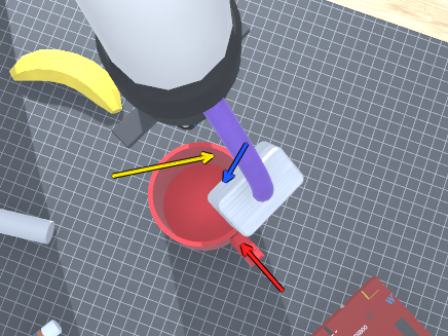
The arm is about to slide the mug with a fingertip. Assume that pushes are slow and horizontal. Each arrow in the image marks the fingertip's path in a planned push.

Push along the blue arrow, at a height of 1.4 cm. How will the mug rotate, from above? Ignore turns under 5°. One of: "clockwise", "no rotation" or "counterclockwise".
no rotation
